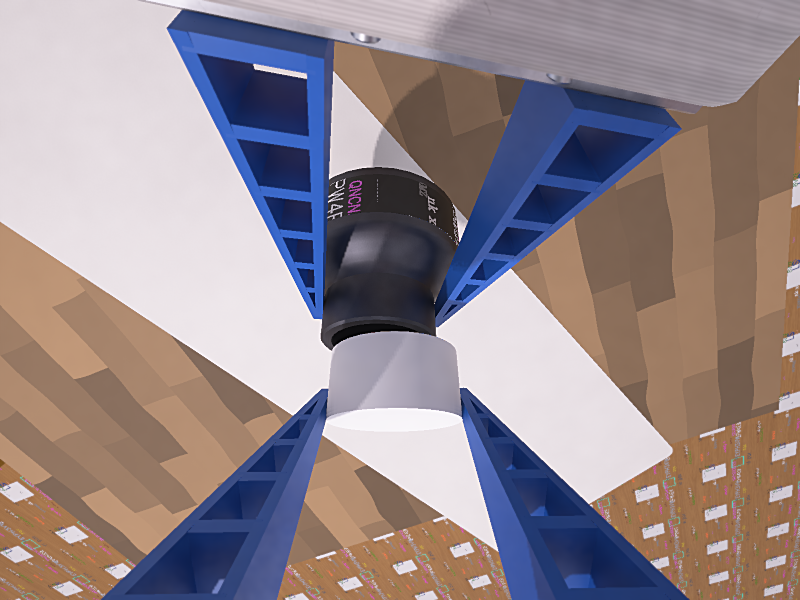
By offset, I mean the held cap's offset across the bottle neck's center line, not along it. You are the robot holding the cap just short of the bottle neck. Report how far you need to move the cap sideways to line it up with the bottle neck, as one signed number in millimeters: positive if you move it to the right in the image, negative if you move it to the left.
-6.4 mm
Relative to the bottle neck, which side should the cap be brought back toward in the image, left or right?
Left
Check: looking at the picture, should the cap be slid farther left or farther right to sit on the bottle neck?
Farther left
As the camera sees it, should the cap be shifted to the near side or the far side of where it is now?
the near side
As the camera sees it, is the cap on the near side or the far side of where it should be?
the far side
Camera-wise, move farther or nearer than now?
Nearer
